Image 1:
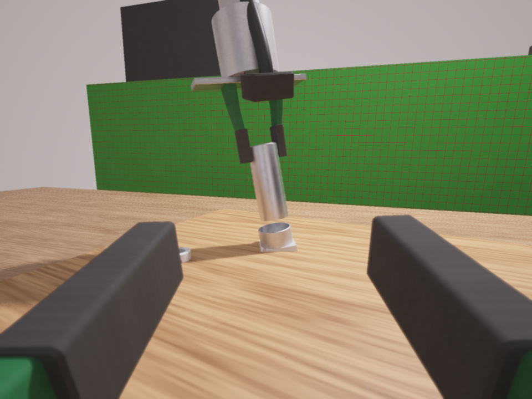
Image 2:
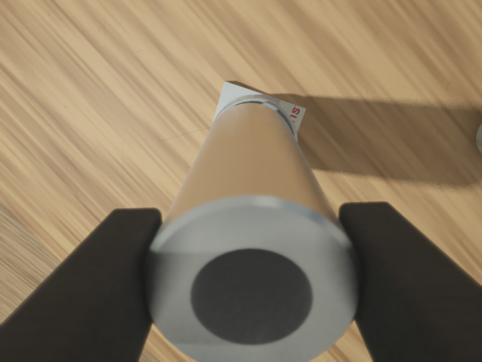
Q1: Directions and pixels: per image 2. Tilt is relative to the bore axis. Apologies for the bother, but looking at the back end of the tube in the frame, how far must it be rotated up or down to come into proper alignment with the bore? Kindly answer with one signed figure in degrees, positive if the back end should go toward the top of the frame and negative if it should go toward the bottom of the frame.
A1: +4°
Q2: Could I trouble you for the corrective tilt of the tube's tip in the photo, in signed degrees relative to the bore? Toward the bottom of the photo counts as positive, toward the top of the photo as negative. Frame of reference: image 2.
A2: +4°
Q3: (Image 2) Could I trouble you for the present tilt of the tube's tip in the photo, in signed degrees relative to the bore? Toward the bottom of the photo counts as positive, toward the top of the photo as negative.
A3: -4°
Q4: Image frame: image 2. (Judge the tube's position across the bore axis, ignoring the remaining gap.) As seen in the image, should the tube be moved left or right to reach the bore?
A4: Right
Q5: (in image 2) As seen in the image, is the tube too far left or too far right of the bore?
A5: Too far left
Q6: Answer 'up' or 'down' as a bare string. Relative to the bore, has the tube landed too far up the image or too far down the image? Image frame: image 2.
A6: up
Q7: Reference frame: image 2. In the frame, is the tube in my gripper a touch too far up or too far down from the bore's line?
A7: up
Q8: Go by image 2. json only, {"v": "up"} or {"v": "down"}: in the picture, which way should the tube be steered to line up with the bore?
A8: {"v": "down"}
